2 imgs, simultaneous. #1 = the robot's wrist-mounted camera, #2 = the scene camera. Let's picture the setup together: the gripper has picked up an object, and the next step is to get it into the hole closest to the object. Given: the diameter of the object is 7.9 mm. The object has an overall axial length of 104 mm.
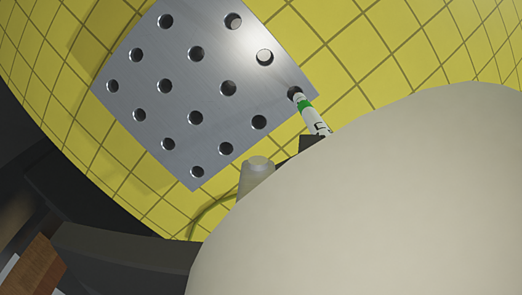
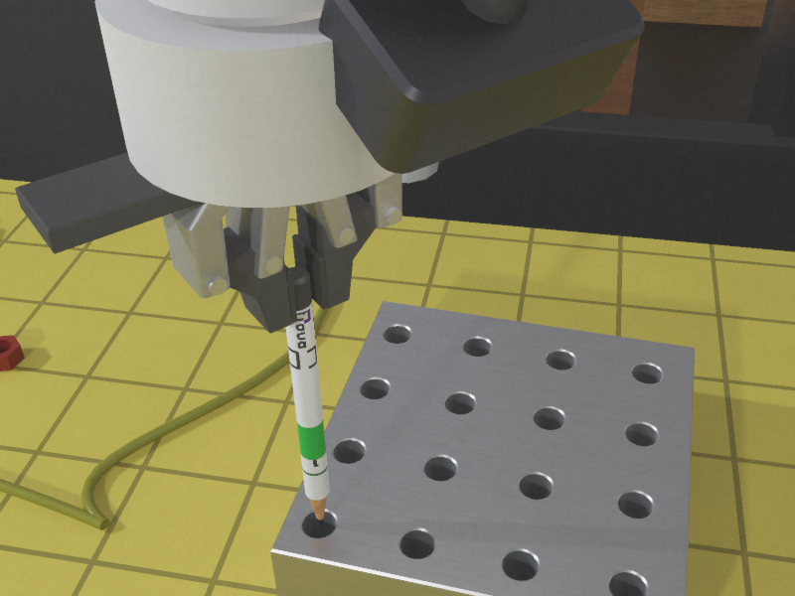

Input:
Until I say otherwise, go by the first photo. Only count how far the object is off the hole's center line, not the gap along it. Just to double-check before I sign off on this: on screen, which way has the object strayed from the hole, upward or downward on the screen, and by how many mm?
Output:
Upward, 1 mm
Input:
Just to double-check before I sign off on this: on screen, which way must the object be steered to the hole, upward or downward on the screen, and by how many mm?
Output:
Downward, 1 mm
